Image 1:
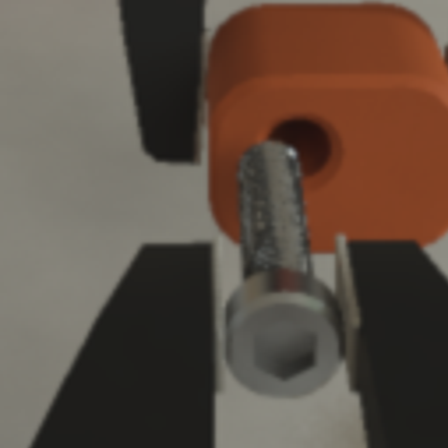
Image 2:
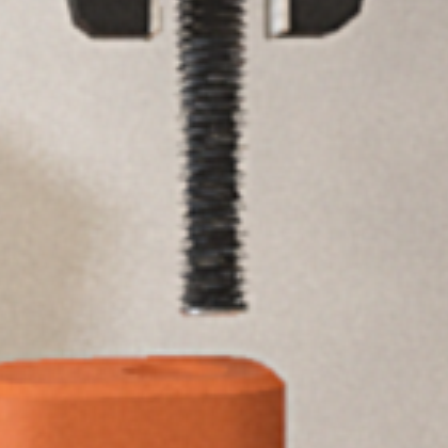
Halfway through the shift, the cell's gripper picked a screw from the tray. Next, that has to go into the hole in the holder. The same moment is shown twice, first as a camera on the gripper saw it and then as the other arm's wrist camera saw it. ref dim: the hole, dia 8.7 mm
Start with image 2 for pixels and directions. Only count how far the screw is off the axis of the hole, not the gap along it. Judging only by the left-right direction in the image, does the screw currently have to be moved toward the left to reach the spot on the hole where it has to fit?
Yes
